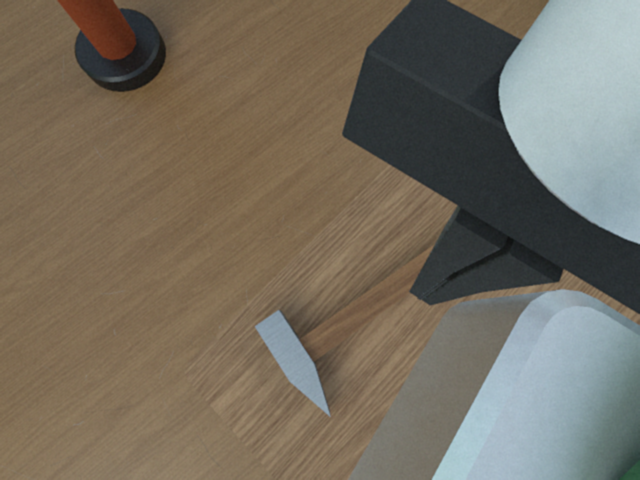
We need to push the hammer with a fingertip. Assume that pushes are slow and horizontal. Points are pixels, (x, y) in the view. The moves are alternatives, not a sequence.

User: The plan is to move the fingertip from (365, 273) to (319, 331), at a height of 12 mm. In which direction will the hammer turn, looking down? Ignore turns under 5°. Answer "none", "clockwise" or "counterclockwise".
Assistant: clockwise

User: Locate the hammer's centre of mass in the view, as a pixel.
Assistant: (306, 346)

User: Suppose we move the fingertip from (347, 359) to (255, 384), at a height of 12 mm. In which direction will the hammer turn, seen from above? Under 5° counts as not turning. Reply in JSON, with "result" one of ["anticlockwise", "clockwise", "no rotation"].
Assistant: {"result": "clockwise"}

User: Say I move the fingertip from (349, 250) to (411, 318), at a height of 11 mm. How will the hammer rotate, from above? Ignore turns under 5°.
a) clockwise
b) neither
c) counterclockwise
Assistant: a

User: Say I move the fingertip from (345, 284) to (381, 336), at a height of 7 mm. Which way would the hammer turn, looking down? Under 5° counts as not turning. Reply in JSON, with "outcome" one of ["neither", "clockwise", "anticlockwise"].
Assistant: {"outcome": "clockwise"}
